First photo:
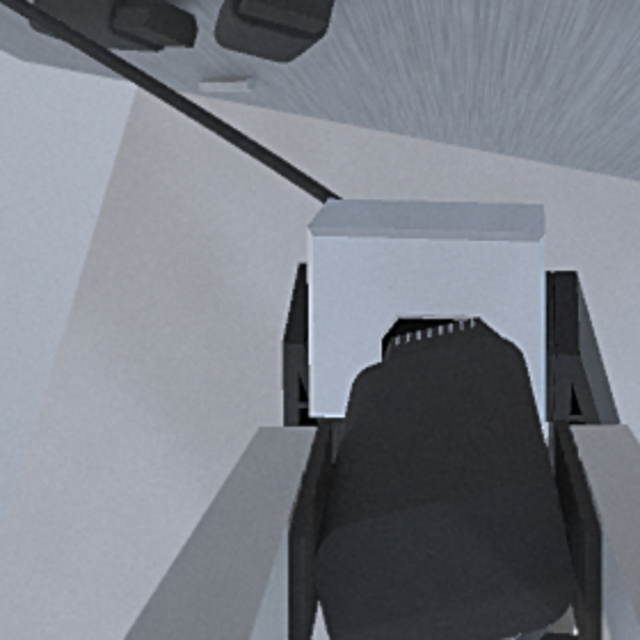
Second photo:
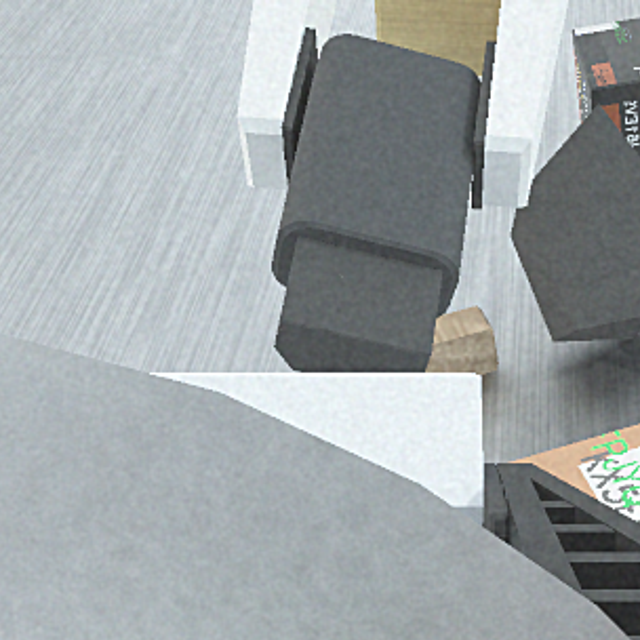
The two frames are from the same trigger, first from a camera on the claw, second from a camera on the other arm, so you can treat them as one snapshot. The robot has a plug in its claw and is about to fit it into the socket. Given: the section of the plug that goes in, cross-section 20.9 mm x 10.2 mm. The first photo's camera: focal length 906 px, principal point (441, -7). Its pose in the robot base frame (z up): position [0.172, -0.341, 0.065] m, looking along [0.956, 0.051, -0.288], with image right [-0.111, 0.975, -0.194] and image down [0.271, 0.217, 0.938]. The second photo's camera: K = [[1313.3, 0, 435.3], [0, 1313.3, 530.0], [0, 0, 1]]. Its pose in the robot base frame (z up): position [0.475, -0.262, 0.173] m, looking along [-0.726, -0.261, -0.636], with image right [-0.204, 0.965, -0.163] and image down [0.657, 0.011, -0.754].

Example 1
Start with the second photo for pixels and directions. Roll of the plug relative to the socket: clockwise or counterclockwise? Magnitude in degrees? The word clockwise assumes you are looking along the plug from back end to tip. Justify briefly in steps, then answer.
Across its tip, its midline runs from (274, 343) to (422, 378)
Matched to the socket, that would run from (274, 354) to (424, 367)
So it's rolled about 13° counterclockwise
Answer: Counterclockwise, 13 deg
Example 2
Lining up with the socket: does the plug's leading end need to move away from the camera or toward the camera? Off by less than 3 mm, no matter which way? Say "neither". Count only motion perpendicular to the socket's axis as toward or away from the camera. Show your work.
The second photo: tip at (349, 361), socket at (327, 434)
The first photo: tip at (442, 356), socket at (439, 347)
Let g be the gap along the axis, d the offset away from the second photo's camera, and s the offset to the right in the second photo
s ≈ 2.5 mm
In the second photo it looks 10.1 mm out along the axis: 0.85 g - 0.53 d = 10.1
In the first photo it looks 1.4 mm out along the axis: 0.43 g - 0.86 d - 0.27 s = 1.4
Solving: g = 15.1 mm, d = 5.1 mm
Answer: Toward
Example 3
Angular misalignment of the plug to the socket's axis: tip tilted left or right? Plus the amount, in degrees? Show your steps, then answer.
Tip at (349, 361)
50 mm back along its center line: (392, 115)
If it were straight, that would be at (359, 96)
The difference has a component of 34.4 px right
At about 6.41 px/mm, that's 34.4 / 6.41 = 5.4 mm
Its back end leans asin(5.4 / 50) = 6° that way, so its tip points left
Answer: Left, 6 deg
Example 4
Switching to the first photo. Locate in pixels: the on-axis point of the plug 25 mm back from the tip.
(443, 429)
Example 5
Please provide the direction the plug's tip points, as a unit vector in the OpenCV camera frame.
[0.00, 0.01, 1.00]
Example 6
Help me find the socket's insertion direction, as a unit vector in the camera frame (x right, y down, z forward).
[0.10, -0.06, 0.99]
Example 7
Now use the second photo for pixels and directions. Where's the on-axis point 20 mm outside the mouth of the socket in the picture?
(332, 308)
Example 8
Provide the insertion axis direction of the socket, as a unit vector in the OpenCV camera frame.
[0.00, 0.88, -0.47]
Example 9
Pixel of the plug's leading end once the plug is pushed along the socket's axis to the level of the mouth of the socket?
(345, 456)
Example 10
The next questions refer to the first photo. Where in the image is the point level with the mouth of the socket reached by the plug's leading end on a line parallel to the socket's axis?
(450, 318)
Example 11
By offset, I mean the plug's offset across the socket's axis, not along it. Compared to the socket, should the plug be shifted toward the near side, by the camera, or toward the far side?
Toward the far side, 5.8 mm.
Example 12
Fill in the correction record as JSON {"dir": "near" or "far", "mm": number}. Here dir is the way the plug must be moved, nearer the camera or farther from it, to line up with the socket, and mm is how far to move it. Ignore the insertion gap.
{"dir": "far", "mm": 5.8}
